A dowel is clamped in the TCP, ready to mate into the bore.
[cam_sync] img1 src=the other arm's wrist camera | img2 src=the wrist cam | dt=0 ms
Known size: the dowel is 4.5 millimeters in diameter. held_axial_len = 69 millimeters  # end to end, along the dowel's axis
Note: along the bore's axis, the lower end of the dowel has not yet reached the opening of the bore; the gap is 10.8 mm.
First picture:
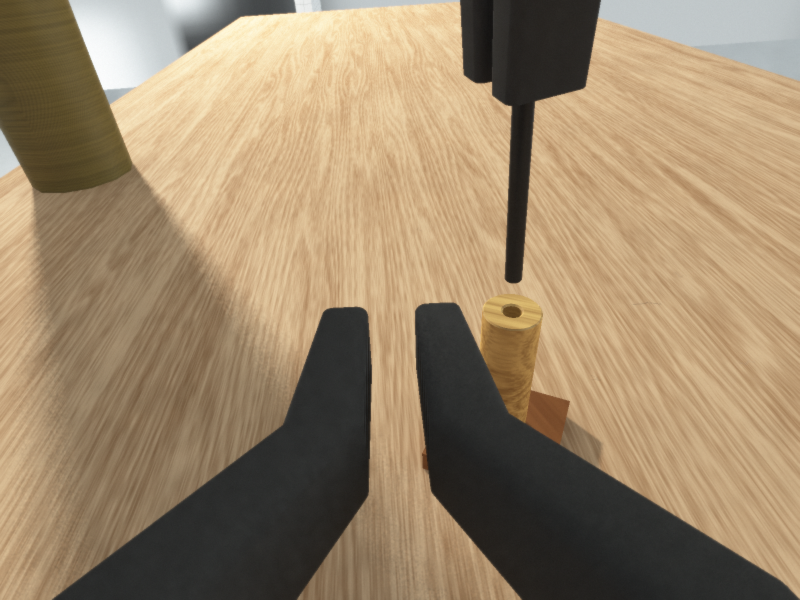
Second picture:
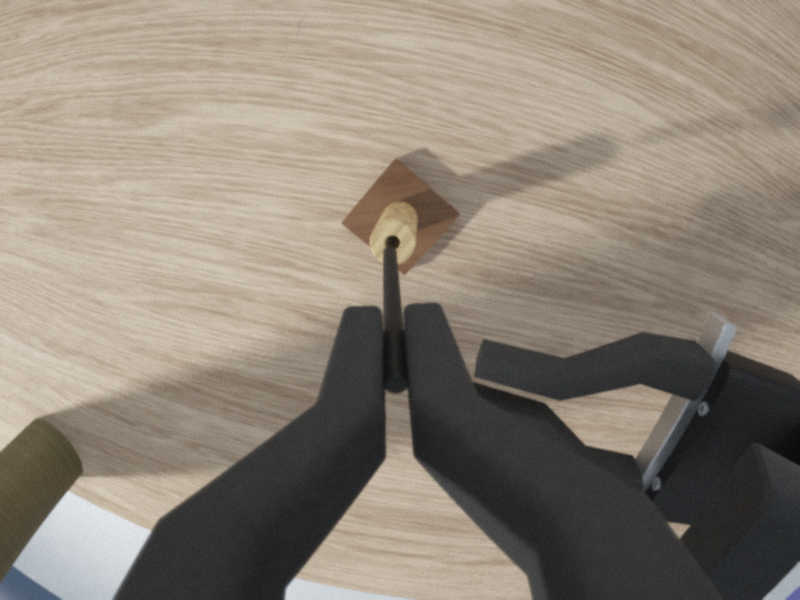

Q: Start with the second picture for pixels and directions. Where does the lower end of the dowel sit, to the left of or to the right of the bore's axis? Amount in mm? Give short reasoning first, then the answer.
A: Tip at (389, 252), bore at (392, 242)
Gap along the axis ≈ 10.8 mm
Pushed straight in, it lands at (392, 244)
Its miss has a component of 0.7 px to the left
Scale that way ≈ 2.84 px/mm
Offset = 0.7 / 2.84 = 0.2 mm
So: Left, 0.2 mm
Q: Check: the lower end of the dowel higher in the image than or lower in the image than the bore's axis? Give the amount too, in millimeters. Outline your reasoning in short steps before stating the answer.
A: Tip at (389, 252), bore at (392, 242)
Gap along the axis ≈ 10.8 mm
Pushed straight in, it lands at (392, 244)
Its miss has a component of 1.8 px toward the bottom of the picture
Scale that way ≈ 2.76 px/mm
Offset = 1.8 / 2.76 = 0.7 mm
So: Lower, 0.7 mm
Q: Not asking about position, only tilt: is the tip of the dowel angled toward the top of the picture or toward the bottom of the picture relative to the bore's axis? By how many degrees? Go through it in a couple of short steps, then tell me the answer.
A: Tip at (389, 252)
50 mm back along its center line: (393, 331)
If it were straight, that would be at (372, 312)
The difference has a component of 19.8 px toward the bottom of the picture
At about 4.23 px/mm, that's 19.8 / 4.23 = 4.7 mm
Its tail end leans asin(4.7 / 50) = 5° that way, so its tip points toward the top of the picture
So: Up, 5°
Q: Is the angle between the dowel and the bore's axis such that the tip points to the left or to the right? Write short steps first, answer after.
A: Tip at (389, 252)
50 mm back along its center line: (393, 331)
If it were straight, that would be at (372, 312)
The difference has a component of 20.3 px to the right
At about 4.63 px/mm, that's 20.3 / 4.63 = 4.4 mm
Its tail end leans asin(4.4 / 50) = 5° that way, so its tip points to the left
So: Left
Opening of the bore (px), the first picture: (512, 310)
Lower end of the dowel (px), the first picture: (513, 278)
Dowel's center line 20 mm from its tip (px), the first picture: (517, 214)
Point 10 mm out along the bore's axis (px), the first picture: (515, 280)
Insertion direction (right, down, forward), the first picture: [0.05, 0.80, 0.60]
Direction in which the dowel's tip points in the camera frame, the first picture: [0.12, 0.72, 0.68]
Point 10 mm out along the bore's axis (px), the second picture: (390, 249)
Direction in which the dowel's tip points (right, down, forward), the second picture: [-0.04, -0.45, 0.89]
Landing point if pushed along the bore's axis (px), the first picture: (509, 310)
